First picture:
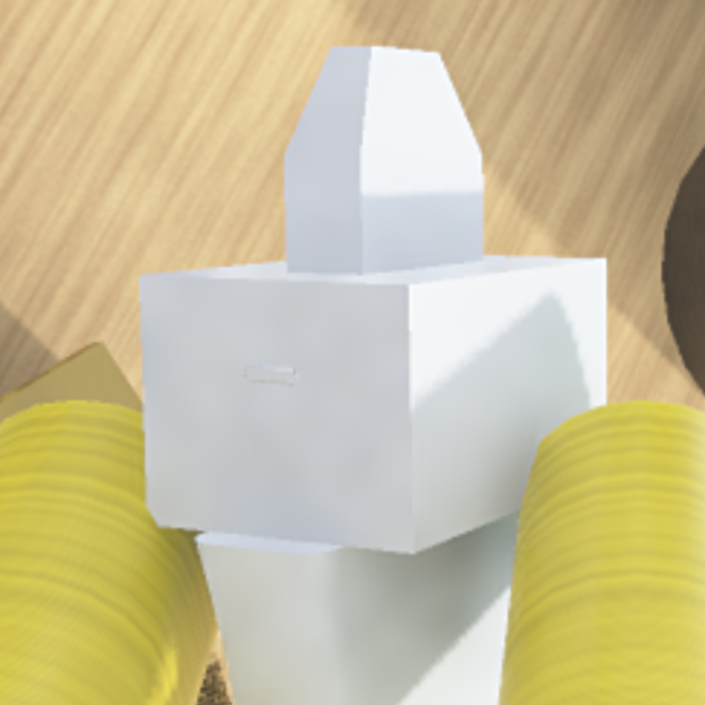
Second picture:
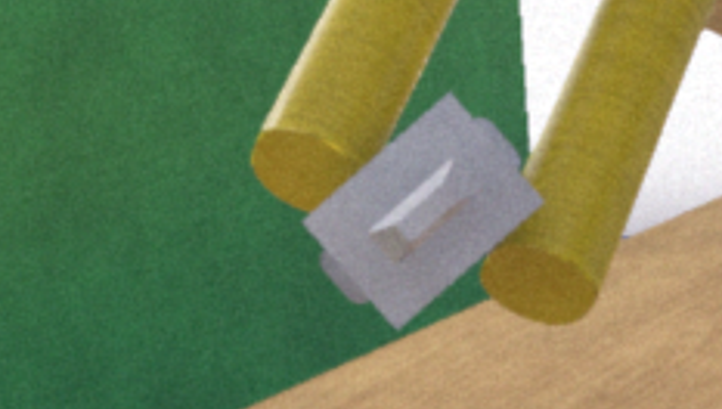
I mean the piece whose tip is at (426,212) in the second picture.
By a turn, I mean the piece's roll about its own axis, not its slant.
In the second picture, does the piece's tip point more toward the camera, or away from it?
toward

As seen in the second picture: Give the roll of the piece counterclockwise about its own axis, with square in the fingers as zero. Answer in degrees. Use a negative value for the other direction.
-23

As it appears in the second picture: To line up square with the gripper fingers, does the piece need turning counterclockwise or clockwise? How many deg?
counterclockwise, 23 deg
